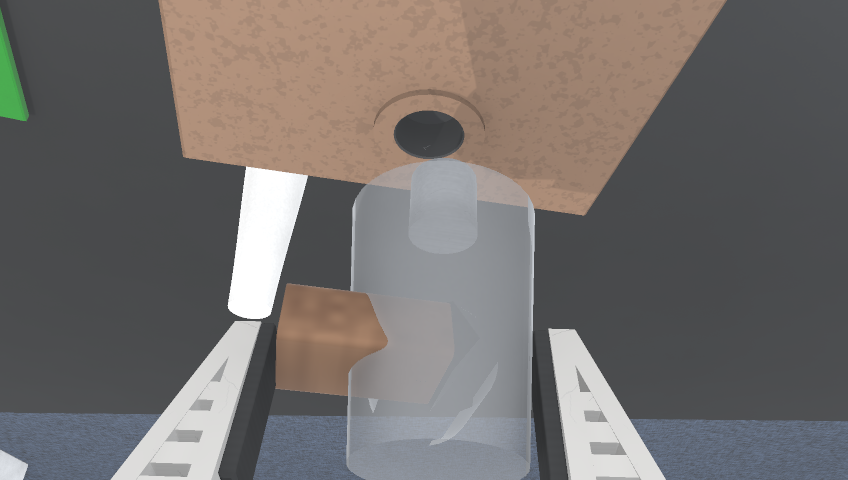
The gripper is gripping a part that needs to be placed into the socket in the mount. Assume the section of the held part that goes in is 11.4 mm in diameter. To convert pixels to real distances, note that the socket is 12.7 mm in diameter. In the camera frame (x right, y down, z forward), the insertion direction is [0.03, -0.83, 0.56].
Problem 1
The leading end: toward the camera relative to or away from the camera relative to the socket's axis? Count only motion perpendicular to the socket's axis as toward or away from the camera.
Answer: Toward
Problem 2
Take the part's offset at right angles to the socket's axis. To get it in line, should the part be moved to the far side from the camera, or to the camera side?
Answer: To the far side from the camera, 2.5 mm.
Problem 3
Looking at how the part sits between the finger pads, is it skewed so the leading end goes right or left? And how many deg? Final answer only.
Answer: 0°
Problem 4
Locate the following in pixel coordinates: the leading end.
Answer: (444, 178)
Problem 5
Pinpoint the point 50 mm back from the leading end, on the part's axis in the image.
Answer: (437, 467)
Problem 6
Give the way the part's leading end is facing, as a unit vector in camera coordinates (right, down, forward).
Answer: [0.03, -0.83, 0.56]
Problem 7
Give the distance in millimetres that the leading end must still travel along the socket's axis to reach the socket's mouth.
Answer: 12.3 mm
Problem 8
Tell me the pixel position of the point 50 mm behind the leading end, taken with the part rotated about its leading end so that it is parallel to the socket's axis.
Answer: (437, 467)
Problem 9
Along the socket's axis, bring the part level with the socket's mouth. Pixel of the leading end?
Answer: (445, 127)
